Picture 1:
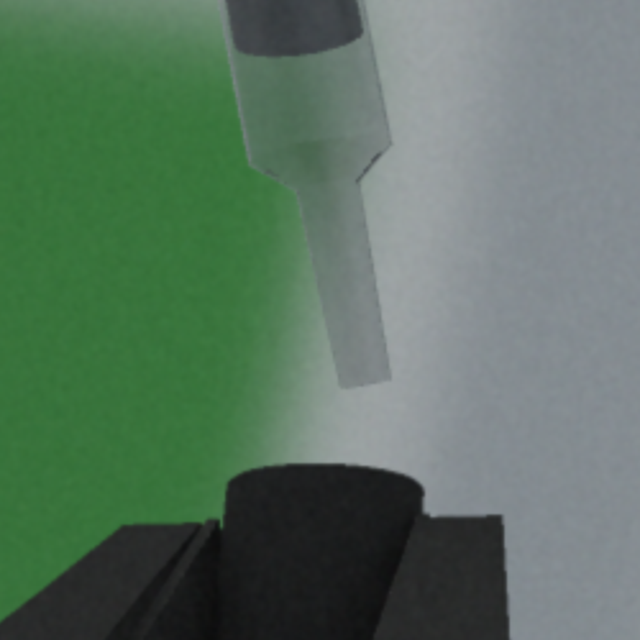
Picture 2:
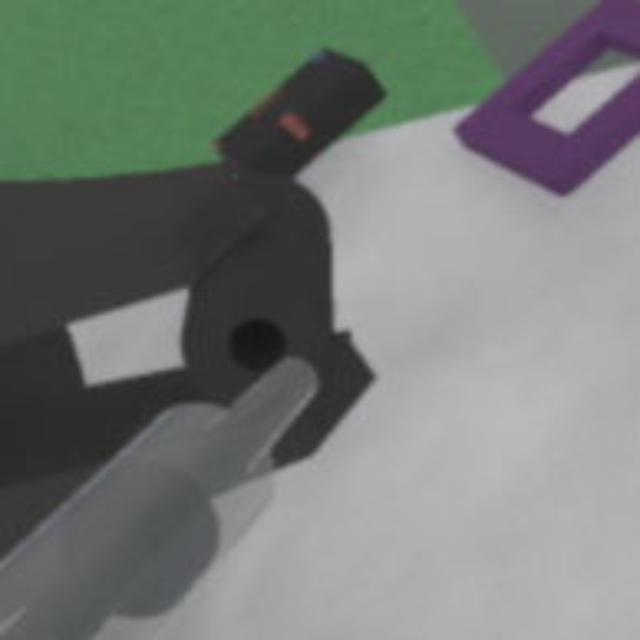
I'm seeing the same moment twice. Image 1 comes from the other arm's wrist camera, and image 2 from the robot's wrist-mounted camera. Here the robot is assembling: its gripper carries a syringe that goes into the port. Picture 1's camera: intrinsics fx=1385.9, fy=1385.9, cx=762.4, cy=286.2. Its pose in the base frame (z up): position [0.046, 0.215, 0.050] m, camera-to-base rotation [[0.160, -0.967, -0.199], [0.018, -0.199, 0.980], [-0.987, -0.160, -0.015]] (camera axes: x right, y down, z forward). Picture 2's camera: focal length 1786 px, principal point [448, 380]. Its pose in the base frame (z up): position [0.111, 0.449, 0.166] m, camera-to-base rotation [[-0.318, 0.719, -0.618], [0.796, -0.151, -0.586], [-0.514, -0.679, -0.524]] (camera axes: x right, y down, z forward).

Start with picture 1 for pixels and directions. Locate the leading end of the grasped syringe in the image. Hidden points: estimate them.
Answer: [366, 384]

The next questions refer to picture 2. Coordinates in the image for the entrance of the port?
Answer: [257, 345]

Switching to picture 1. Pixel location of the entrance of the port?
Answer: [327, 484]

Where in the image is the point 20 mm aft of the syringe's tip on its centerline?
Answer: [324, 167]

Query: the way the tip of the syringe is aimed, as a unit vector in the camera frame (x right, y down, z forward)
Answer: [0.20, 0.98, -0.04]

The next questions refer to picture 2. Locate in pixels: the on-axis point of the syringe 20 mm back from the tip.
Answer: [214, 462]

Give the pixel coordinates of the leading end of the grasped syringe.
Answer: [296, 378]

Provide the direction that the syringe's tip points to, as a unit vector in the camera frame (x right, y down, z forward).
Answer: [0.28, -0.37, 0.88]

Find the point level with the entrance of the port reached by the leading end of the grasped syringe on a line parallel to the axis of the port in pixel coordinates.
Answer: [297, 341]

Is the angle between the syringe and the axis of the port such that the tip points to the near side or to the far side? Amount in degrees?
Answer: 2 degrees to the near side

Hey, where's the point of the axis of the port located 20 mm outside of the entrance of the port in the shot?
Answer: [251, 425]

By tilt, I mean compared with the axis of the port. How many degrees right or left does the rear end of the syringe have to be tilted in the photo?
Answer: 20° right.

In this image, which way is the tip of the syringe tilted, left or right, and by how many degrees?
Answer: Right, 20 degrees

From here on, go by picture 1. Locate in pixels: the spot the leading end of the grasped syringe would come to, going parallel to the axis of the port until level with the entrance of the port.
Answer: [358, 493]

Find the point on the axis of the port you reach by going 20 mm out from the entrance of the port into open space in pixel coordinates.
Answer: [344, 265]

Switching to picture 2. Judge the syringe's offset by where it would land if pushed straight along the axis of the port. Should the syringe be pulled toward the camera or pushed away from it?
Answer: pushed

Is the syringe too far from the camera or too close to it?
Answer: Too close to the camera, by 1 mm.

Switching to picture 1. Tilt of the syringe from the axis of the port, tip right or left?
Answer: right

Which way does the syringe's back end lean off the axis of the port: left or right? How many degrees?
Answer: 14 degrees left

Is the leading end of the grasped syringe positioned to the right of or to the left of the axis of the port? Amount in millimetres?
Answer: 3 mm right

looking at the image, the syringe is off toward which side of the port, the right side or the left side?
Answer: the right side
